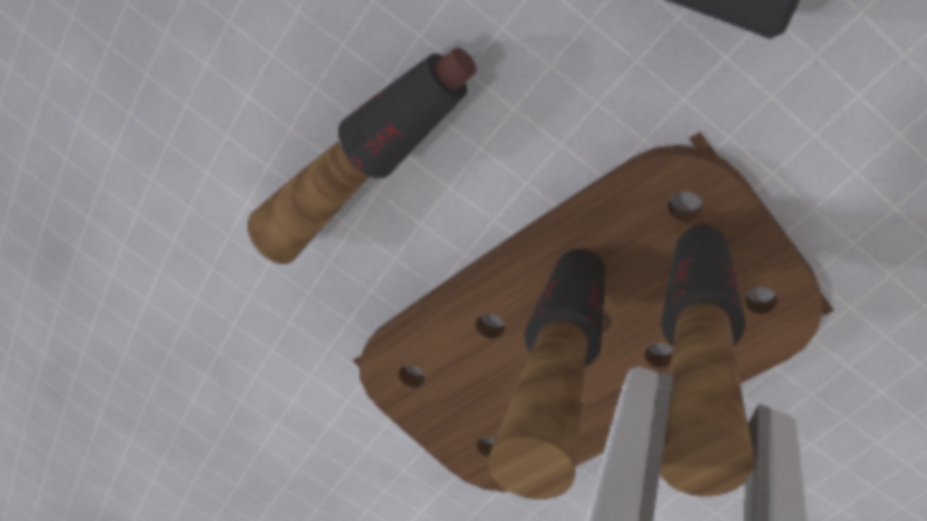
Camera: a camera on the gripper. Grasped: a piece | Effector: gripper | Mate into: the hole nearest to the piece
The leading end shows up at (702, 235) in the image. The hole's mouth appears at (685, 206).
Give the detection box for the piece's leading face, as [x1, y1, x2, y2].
[686, 222, 717, 249]
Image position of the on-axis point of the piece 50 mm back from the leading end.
(704, 381)
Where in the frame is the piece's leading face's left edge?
(686, 234)
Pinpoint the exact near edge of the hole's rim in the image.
(686, 191)
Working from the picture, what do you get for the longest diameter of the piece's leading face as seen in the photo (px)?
32 px
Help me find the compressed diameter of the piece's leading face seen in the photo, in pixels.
27 px
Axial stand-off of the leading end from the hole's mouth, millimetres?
1.5 mm
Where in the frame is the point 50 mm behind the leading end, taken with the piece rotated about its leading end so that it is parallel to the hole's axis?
(691, 378)
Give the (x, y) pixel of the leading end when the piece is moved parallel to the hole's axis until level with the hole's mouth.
(702, 232)
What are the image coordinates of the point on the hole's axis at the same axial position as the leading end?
(684, 210)
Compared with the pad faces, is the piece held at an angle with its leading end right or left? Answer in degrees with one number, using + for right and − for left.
-5
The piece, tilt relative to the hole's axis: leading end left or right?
Left
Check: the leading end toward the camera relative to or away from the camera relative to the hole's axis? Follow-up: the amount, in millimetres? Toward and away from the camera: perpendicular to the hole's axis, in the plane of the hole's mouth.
Away, 6.4 mm
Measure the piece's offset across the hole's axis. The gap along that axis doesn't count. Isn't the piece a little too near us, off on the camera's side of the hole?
No
